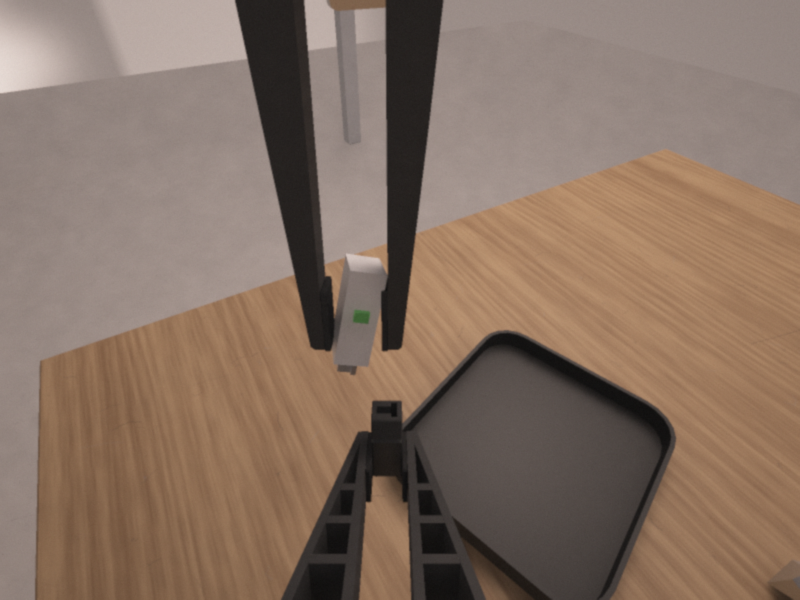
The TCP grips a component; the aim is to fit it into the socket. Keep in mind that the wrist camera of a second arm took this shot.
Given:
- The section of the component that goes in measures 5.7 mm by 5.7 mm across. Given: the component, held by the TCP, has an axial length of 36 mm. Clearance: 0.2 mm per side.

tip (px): (345, 370)
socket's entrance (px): (386, 409)
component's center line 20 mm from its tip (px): (356, 313)
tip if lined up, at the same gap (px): (386, 398)
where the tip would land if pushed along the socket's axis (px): (346, 380)
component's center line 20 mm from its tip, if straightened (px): (342, 314)
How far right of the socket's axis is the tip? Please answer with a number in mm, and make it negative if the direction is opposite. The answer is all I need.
-12.1
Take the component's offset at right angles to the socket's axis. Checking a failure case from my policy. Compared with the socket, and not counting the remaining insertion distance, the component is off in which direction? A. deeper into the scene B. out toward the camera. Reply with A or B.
A
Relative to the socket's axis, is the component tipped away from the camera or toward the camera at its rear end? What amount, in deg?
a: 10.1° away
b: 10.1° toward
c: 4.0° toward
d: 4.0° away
d
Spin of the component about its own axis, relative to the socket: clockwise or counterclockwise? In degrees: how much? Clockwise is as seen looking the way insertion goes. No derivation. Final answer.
10.4° counterclockwise
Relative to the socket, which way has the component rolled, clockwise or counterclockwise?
counterclockwise
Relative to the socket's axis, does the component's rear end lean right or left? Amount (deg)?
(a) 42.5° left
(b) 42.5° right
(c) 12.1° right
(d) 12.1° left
c
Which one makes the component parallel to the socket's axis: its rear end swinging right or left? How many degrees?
12.1° left
